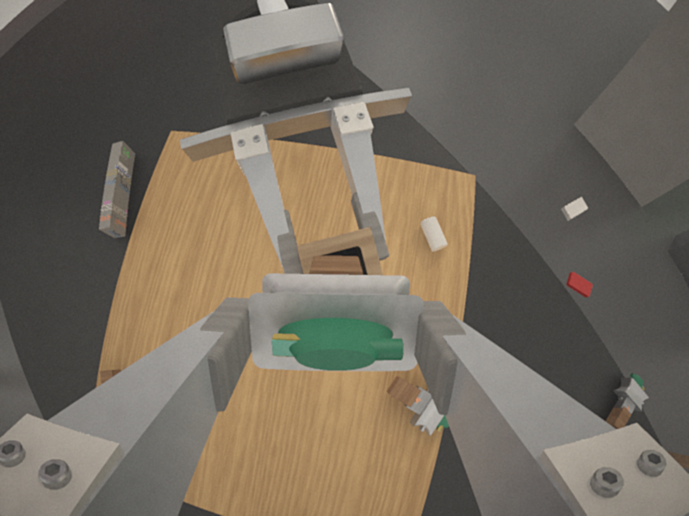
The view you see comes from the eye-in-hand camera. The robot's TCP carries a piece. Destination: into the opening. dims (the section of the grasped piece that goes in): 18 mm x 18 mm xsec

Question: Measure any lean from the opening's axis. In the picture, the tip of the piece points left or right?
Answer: right

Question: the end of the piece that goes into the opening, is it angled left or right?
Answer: right

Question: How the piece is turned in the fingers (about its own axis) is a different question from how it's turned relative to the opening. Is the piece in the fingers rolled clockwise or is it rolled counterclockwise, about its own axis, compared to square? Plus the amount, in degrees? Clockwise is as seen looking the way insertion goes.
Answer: 0.0°

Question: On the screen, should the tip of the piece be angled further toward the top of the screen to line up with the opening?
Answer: No

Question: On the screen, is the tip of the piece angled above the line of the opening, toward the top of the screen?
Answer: Yes

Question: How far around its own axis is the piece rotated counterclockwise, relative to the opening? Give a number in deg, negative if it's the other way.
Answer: -15.1

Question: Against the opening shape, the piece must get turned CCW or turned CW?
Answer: CCW

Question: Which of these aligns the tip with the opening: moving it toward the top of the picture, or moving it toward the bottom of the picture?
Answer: Up

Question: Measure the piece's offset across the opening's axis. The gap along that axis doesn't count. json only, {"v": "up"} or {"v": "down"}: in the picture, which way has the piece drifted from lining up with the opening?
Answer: {"v": "down"}

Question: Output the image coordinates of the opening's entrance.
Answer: (343, 273)

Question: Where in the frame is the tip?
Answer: (335, 277)

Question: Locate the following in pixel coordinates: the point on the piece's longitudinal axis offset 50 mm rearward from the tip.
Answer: (335, 328)

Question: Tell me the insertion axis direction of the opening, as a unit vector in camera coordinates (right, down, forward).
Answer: [-0.09, 0.01, 1.00]

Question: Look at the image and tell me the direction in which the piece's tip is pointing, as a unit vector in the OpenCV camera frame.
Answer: [-0.01, -0.22, 0.98]

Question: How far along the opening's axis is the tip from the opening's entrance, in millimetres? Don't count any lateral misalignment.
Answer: Can't tell exactly when looking along the axis: roughly 0 to 13 mm. A side view would settle it.

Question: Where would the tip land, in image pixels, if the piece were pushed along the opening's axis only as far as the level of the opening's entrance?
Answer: (334, 276)

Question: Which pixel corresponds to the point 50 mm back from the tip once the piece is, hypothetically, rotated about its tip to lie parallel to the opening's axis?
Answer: (351, 286)
